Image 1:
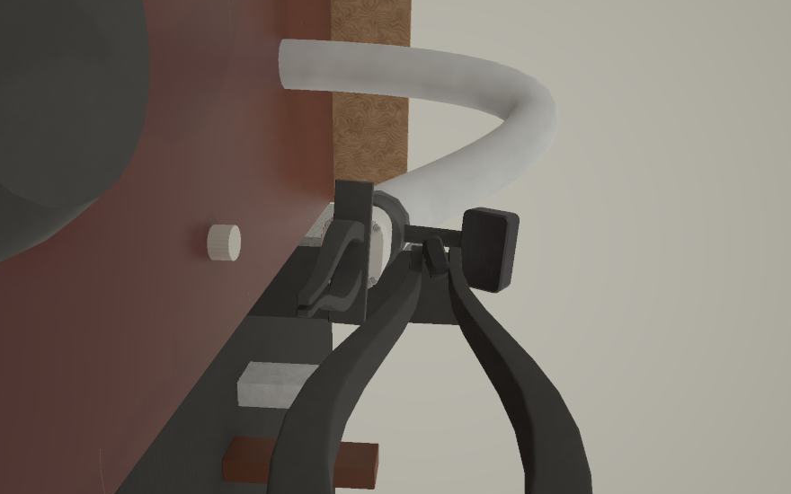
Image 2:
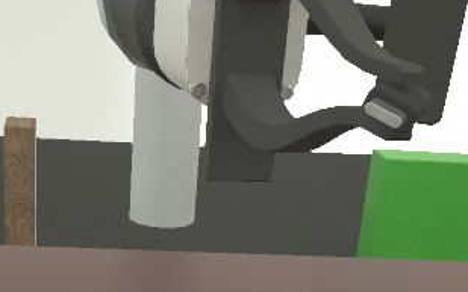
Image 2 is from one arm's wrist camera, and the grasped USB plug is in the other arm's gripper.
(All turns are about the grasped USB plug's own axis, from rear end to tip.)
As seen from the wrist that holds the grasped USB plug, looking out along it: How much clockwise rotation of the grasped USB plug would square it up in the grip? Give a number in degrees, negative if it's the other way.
+20.3
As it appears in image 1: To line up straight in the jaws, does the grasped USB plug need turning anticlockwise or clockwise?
Clockwise
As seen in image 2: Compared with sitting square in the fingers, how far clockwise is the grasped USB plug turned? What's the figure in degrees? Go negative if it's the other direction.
+20.3
